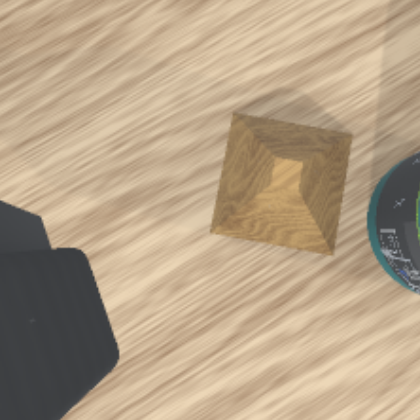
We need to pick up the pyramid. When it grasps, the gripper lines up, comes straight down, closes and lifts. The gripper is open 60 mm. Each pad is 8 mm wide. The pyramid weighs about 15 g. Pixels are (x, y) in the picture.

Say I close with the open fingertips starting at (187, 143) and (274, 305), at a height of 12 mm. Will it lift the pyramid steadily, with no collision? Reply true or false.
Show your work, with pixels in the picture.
Way in: clear.
The fingers overlap it by 3 mm from their tips.
They meet a corner or a slope.
That's too steep for friction to hold.
Answer: false
